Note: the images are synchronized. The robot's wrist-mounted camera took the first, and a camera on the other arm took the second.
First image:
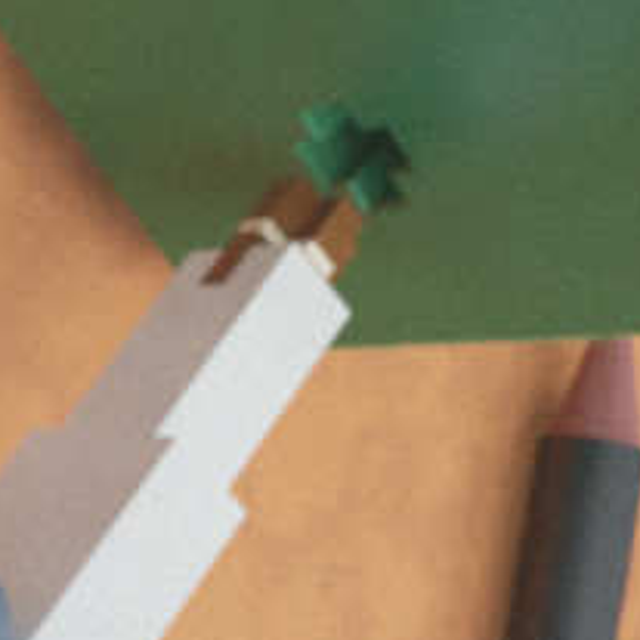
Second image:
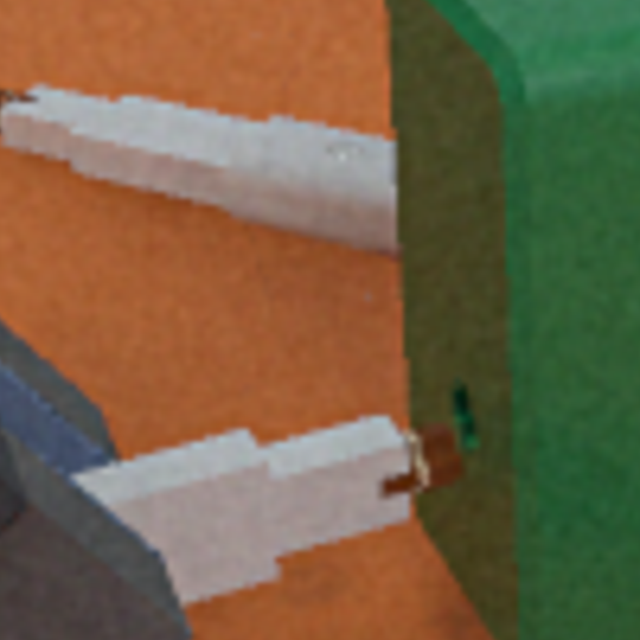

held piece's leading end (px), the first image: (317, 212)
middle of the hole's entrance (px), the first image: (353, 159)
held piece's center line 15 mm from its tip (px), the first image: (183, 398)
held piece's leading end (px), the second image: (449, 452)
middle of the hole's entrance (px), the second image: (464, 417)
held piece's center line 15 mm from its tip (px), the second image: (311, 490)
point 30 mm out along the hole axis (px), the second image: (175, 479)
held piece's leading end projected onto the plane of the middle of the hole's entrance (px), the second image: (471, 447)
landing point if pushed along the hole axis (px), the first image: (339, 188)

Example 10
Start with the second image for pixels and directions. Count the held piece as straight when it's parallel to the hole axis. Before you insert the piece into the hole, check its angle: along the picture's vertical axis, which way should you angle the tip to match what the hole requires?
Down

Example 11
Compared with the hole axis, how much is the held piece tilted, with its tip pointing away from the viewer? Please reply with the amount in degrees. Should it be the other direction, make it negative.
5

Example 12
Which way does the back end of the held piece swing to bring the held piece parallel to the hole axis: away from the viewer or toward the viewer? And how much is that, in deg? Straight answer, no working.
away, 5°

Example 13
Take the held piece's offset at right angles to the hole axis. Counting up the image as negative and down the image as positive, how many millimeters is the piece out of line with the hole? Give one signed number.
+3 mm

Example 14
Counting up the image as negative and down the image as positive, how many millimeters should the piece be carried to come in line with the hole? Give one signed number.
-3 mm
